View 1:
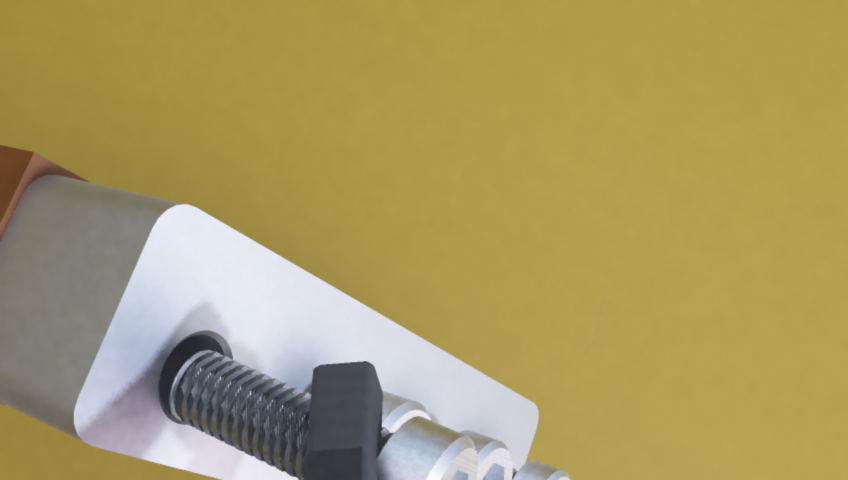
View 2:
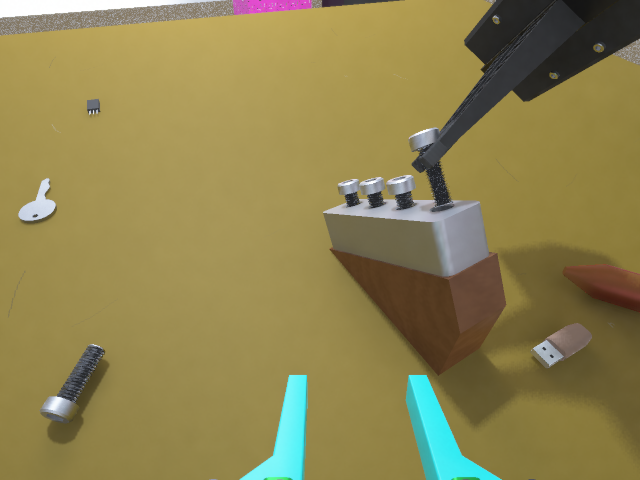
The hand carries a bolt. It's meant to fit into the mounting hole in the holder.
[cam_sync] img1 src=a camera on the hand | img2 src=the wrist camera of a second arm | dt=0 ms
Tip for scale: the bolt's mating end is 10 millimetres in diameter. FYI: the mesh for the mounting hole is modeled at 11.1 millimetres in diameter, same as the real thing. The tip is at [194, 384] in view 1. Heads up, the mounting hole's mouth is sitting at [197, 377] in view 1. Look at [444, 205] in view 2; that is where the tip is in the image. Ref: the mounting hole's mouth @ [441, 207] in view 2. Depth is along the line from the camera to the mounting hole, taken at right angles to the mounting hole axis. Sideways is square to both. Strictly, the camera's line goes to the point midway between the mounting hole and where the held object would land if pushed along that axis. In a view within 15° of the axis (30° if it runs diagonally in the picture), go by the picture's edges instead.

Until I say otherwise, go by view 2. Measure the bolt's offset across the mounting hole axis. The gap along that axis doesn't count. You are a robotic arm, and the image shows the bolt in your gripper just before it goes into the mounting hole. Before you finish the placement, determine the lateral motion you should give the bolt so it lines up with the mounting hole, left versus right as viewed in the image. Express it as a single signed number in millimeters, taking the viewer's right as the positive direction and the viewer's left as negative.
-1 mm

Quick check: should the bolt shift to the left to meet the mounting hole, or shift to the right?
It should shift to the left.

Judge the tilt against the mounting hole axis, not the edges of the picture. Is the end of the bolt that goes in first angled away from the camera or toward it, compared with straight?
toward

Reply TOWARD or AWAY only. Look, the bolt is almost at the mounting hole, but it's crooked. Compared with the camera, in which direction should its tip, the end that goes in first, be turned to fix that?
AWAY

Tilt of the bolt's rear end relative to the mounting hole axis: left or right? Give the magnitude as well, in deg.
Left, 5°

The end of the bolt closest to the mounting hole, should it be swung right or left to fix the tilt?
It should be swung left.

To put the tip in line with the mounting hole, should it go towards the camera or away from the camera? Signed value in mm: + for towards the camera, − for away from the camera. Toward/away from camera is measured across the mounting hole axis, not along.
0

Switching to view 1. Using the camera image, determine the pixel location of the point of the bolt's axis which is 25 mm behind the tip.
[355, 460]

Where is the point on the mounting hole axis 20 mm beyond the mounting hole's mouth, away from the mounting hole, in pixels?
[310, 420]

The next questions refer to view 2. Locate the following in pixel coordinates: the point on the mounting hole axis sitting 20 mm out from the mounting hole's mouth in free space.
[433, 169]

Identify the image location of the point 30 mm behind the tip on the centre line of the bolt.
[427, 147]

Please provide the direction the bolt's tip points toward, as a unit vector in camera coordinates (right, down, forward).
[0.30, 0.95, 0.05]

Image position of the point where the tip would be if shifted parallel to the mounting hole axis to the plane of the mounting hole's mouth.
[444, 207]

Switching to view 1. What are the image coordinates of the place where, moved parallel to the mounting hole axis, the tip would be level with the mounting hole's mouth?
[189, 382]

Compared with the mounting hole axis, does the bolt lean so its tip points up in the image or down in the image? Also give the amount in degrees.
Up, 4°
